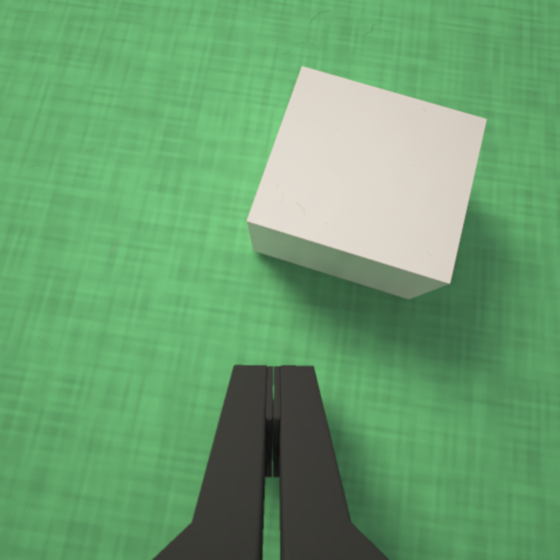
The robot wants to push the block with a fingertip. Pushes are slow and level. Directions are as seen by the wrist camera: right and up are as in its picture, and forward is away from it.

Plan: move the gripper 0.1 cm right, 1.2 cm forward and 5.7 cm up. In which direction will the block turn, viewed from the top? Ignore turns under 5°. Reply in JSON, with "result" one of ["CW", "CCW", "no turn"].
{"result": "CW"}
